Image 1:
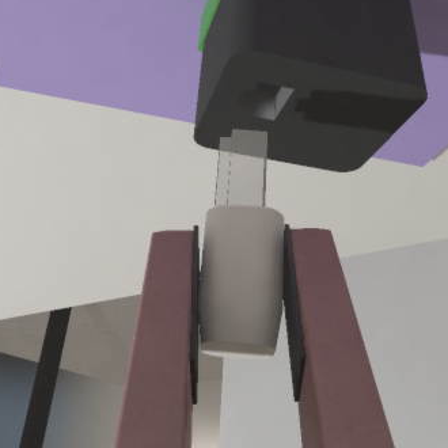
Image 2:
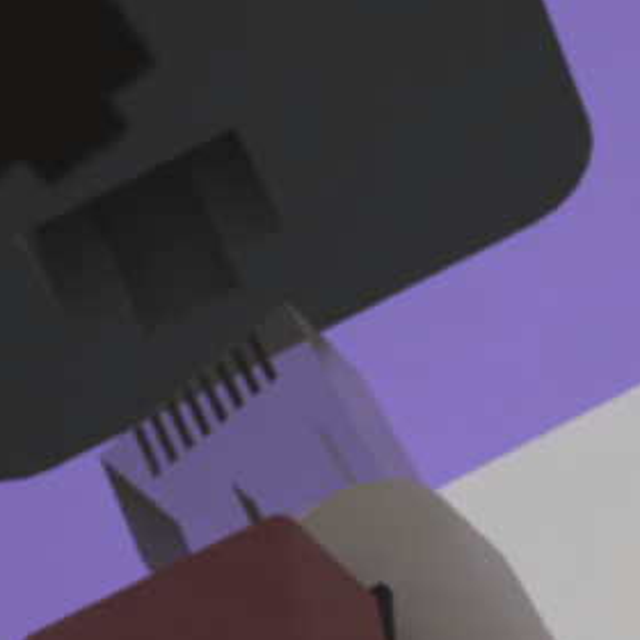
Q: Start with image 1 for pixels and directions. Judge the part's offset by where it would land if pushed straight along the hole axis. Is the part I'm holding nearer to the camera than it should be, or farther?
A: It's nearer than it should be.

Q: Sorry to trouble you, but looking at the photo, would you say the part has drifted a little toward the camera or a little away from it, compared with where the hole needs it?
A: toward

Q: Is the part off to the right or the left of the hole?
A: It's off to the left.

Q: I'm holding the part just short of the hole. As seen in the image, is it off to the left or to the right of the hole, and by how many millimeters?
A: To the left, 3.4 mm

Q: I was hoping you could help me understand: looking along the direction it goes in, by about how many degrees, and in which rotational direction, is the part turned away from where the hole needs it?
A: 14.5° counterclockwise

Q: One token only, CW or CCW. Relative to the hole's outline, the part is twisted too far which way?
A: CCW

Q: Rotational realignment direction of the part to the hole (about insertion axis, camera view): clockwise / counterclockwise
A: clockwise

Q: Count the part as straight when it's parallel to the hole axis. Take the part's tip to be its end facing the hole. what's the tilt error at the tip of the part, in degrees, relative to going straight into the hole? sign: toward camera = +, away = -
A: +2.3°
